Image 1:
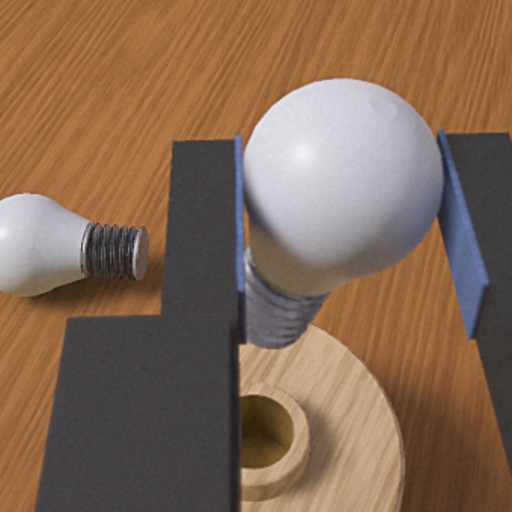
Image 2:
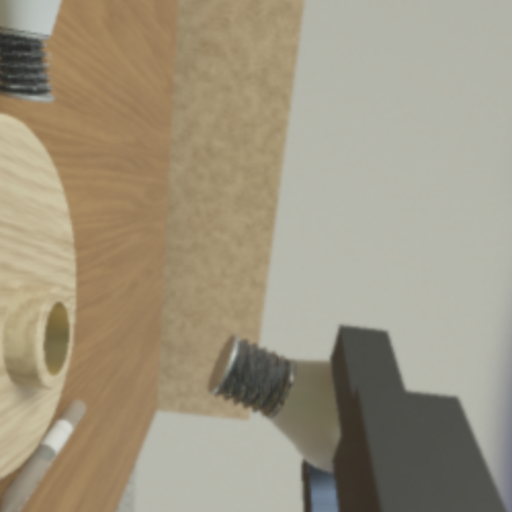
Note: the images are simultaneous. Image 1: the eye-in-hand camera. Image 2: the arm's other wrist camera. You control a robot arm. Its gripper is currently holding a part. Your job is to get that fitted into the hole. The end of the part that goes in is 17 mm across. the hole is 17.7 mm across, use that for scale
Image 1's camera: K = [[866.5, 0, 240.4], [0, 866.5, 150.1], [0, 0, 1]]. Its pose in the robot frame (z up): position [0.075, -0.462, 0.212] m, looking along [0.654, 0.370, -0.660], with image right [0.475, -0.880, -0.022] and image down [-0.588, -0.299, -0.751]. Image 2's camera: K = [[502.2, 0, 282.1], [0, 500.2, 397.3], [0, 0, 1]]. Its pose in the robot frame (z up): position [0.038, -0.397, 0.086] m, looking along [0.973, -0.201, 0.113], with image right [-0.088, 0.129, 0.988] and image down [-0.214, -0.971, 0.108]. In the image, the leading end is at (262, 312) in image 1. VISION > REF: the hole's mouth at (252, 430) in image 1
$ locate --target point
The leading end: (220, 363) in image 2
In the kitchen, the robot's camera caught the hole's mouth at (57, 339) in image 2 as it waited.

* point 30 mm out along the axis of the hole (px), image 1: (250, 345)
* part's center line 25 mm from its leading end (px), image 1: (313, 225)
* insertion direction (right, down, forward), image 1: [0.02, 0.75, 0.66]
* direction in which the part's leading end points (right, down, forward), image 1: [-0.32, 0.70, 0.64]
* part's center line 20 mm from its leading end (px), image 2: (290, 393)
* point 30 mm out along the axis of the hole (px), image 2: (185, 354)
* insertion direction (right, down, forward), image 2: [-0.99, -0.11, -0.11]
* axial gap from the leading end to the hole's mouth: 38.7 mm
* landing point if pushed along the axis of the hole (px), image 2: (60, 344)
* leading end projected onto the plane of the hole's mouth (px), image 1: (263, 426)
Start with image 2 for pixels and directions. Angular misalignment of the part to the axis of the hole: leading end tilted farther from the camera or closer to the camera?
closer
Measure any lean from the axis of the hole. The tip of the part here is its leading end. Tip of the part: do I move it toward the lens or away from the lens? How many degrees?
Away from the lens, 11°
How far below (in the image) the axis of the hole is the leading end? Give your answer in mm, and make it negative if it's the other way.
1.3
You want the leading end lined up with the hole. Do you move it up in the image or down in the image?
up
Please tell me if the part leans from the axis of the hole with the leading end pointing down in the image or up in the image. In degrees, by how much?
17 degrees up
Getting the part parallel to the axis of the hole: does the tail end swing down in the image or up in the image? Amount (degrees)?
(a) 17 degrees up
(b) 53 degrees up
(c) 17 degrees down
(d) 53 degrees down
a
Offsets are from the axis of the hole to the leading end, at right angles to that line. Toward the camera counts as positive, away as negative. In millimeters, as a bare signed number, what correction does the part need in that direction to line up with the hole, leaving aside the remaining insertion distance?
2.2
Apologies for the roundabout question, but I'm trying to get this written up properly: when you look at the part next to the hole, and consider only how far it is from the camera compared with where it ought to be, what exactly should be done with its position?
Move it closer to the camera
